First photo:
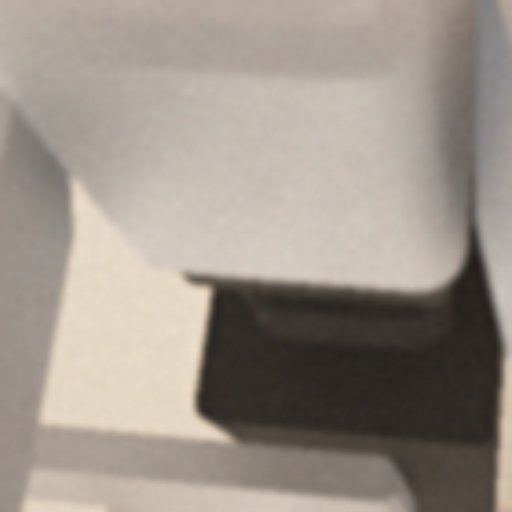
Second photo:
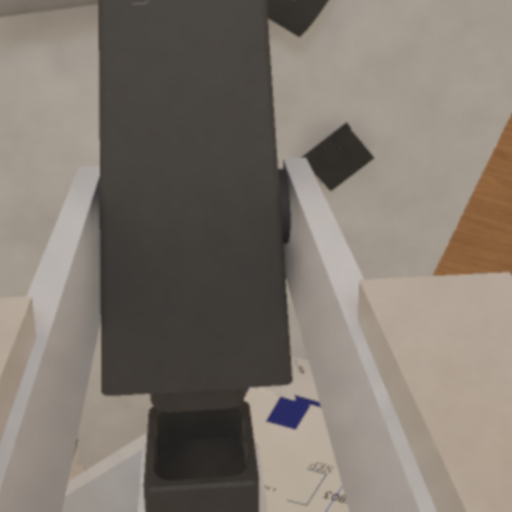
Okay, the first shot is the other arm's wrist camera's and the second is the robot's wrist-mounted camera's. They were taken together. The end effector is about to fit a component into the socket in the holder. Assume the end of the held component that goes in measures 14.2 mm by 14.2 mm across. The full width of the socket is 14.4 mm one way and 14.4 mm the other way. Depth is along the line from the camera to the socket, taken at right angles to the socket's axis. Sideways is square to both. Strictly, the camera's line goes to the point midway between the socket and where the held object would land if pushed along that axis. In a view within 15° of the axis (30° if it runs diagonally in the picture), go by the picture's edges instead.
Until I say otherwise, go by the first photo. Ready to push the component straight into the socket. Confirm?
Yes. It's lined up and straight, so push it straight in.
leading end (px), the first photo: (350, 218)
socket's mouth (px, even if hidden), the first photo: (329, 162)
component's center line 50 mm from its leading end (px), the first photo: (411, 380)
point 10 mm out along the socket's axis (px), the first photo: (347, 210)
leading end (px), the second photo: (198, 378)
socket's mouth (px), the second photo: (200, 440)
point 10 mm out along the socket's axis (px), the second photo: (198, 386)
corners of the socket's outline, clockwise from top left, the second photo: (156, 409), (241, 404), (250, 475), (152, 481)
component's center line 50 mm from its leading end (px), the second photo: (185, 60)
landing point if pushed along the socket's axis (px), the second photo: (200, 440)
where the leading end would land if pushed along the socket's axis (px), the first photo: (329, 163)
